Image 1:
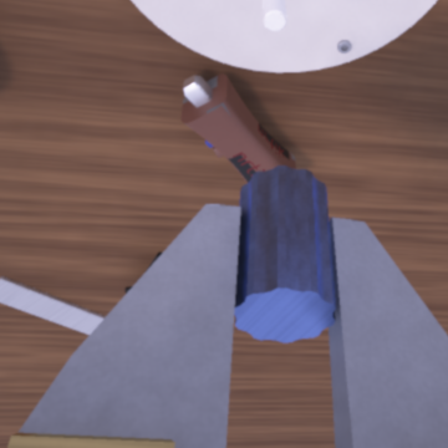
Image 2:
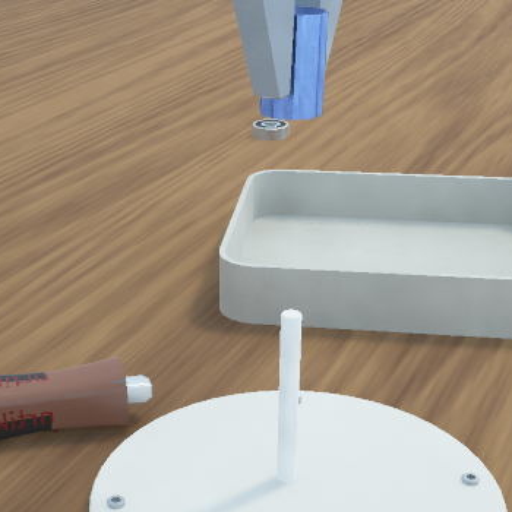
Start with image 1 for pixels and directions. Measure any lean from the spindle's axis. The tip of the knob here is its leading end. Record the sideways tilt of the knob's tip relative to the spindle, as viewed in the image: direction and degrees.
Right, 2°

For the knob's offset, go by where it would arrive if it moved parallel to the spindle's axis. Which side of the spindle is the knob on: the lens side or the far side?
the far side

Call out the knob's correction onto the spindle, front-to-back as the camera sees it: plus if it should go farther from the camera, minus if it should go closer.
-2 mm
